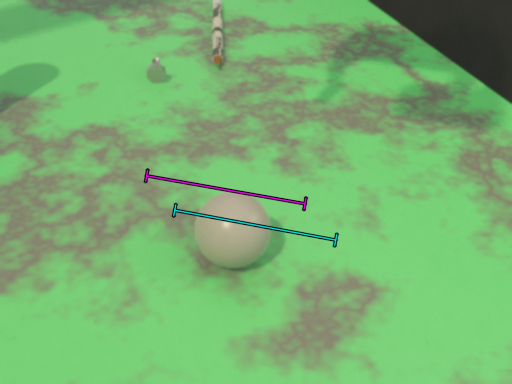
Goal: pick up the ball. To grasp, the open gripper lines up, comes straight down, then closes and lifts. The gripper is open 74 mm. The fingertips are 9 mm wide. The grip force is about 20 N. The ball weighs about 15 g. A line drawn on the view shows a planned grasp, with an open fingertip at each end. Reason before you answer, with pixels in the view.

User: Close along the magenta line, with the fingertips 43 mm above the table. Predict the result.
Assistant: Open fingertips: [146, 175] and [304, 203]
Way in: clear.
Between the pads: nothing. They close 7 mm short of it.
Answer: The fingers miss it, and close on air.
